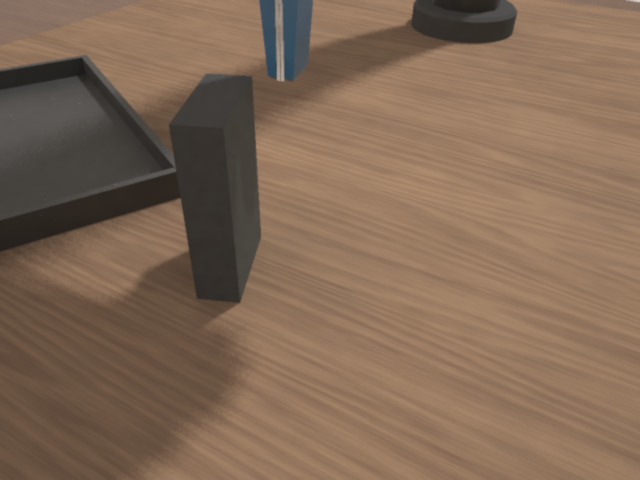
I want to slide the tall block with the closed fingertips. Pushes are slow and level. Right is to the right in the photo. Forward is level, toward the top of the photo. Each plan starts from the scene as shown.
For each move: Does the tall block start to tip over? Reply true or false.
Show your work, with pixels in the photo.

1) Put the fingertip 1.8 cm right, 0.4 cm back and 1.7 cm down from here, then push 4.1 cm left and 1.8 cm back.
Center of mass: (223, 191)
Path: (335, 120) to (220, 140)
The push is 5.7 cm up, and the edge of the base is 1.0 cm past the center of mass.
Tipping takes table friction over about 0.2, and most tables have more.
Answer: true

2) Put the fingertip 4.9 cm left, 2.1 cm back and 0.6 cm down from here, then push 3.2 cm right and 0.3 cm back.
Center of mass: (223, 191)
Path: (143, 109) to (236, 114)
The push is 6.8 cm up, and the edge of the base is 0.9 cm past the center of mass.
Tipping takes table friction over about 0.1, and most tables have more.
Answer: true
